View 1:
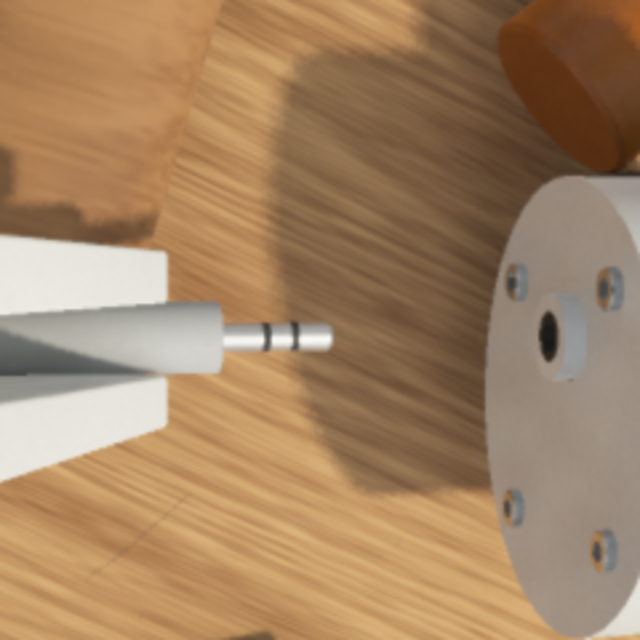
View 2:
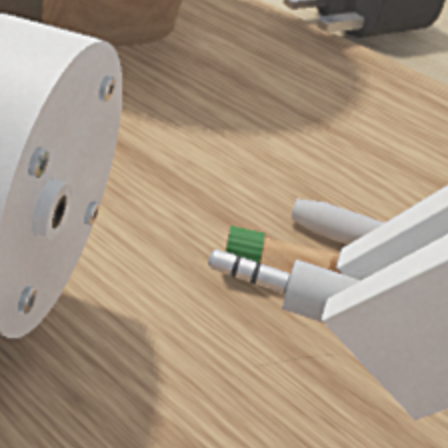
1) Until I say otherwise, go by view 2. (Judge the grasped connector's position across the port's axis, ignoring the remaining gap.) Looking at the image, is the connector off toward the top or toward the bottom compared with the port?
It's off toward the top of the image.
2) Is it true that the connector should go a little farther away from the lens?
Yes
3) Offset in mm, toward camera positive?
1.3 mm
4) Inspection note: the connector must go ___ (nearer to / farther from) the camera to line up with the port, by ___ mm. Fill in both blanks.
Farther from, 1.3 mm
